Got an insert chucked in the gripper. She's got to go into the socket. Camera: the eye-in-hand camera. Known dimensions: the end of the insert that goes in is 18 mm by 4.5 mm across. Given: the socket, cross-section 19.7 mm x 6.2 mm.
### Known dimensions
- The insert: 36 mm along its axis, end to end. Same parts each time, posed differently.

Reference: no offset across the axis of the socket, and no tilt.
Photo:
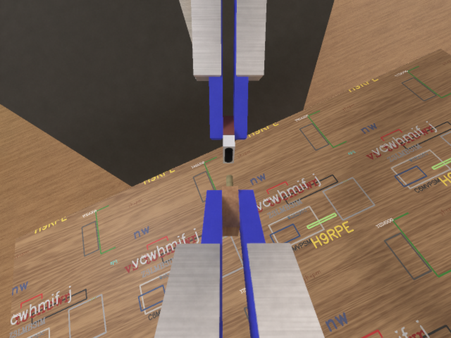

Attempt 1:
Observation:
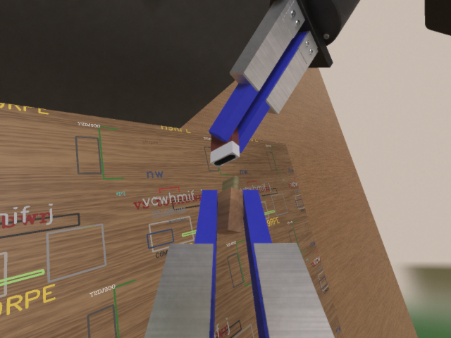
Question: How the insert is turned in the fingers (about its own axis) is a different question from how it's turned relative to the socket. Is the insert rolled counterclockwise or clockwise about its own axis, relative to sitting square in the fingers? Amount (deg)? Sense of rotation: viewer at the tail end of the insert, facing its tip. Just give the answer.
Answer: clockwise, 30 degrees
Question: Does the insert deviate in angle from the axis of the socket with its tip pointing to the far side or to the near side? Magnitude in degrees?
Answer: near side, 7 degrees
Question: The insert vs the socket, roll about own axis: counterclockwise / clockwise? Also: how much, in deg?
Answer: counterclockwise, 19 degrees

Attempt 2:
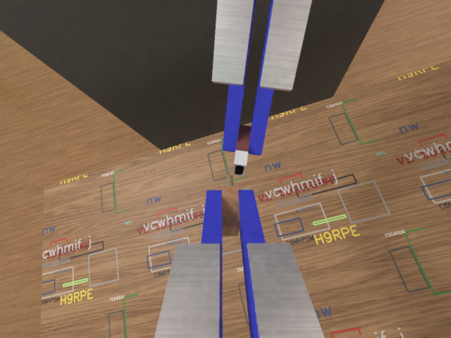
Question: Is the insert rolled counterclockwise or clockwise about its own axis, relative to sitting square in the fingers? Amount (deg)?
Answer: 0 degrees
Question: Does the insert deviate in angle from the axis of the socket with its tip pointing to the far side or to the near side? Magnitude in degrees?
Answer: far side, 11 degrees
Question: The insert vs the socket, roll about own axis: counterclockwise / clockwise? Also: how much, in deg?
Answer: 0 degrees

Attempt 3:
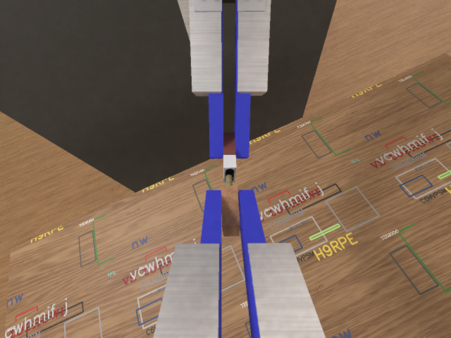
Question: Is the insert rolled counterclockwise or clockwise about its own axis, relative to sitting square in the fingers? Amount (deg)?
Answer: counterclockwise, 3 degrees
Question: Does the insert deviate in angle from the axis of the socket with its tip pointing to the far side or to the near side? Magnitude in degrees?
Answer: far side, 2 degrees
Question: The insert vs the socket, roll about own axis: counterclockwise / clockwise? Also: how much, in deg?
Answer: counterclockwise, 3 degrees

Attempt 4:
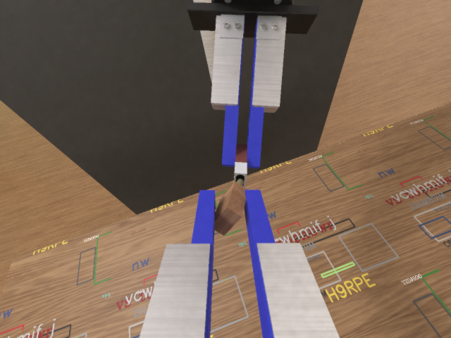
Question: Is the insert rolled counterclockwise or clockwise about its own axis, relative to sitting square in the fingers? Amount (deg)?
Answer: clockwise, 30 degrees
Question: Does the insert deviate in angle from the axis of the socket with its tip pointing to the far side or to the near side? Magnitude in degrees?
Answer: far side, 17 degrees
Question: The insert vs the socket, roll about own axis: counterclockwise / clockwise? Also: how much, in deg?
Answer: clockwise, 27 degrees

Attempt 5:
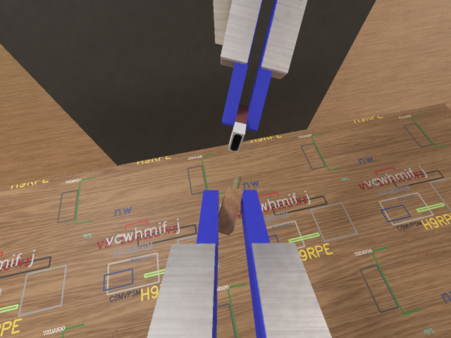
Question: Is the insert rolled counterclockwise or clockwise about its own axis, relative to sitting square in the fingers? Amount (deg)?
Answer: clockwise, 6 degrees
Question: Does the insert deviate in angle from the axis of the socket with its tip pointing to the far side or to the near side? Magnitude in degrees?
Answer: near side, 9 degrees
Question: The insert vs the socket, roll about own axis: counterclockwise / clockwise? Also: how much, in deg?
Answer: counterclockwise, 1 degree
